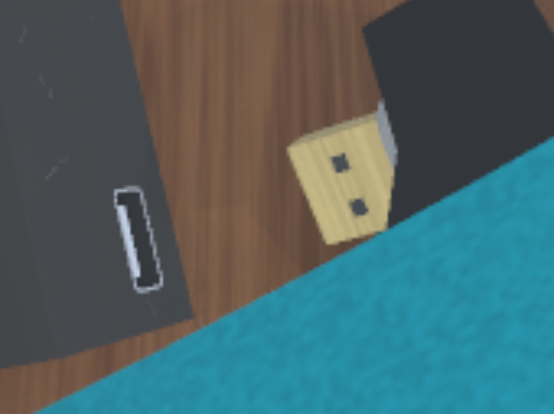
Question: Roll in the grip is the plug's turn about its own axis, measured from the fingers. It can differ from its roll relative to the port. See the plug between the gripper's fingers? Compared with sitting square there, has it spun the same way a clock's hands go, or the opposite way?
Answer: It has spun the same way as a clock's hands, by 27°.

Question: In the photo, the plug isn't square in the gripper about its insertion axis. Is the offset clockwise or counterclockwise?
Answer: Clockwise

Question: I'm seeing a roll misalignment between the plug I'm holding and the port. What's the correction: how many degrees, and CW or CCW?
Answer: 17° CW

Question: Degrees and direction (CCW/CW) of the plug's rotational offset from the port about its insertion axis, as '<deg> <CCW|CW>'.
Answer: 17 CCW

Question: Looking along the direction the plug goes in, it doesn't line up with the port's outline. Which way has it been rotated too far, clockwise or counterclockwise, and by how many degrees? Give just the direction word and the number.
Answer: counterclockwise 17

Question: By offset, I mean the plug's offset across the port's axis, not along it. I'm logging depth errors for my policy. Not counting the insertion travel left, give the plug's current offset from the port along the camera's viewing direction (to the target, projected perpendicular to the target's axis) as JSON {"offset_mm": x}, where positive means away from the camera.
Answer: {"offset_mm": -4.6}

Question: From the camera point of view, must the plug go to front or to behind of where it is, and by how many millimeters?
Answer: To behind, 4.6 mm

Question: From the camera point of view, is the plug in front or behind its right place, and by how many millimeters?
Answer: In front, 4.6 mm
